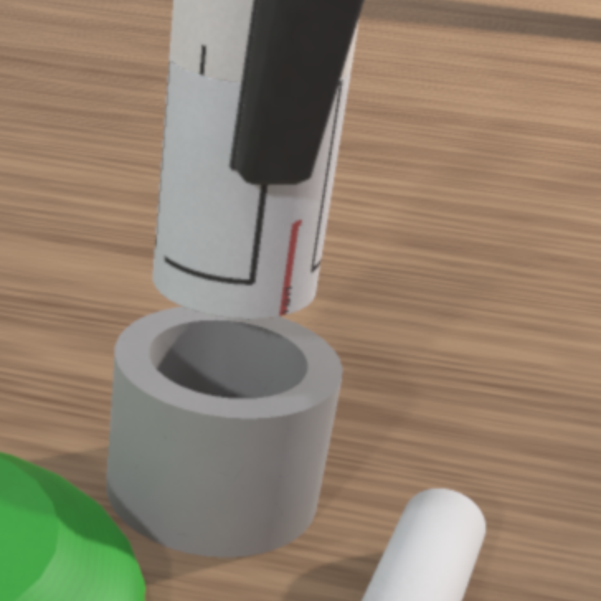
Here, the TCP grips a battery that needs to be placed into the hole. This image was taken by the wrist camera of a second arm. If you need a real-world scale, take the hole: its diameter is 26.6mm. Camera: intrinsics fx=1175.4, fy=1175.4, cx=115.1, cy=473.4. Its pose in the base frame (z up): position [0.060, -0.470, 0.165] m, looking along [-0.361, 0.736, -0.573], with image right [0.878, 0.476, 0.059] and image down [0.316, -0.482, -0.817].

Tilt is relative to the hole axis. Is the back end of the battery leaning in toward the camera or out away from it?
away
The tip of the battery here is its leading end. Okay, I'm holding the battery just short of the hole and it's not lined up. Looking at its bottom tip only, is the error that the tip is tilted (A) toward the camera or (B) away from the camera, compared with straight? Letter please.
A
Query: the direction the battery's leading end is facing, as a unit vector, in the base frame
[0.02, -0.03, -1.00]
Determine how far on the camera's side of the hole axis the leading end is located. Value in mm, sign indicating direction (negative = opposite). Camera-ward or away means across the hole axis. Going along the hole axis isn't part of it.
1
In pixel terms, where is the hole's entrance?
(228, 357)
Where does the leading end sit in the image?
(233, 285)
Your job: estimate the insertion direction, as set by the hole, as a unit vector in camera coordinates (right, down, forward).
[-0.06, 0.82, 0.57]
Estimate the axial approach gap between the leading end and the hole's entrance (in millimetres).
14 mm
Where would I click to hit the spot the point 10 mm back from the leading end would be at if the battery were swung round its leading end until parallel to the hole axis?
(241, 226)
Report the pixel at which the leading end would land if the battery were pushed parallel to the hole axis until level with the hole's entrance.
(224, 358)
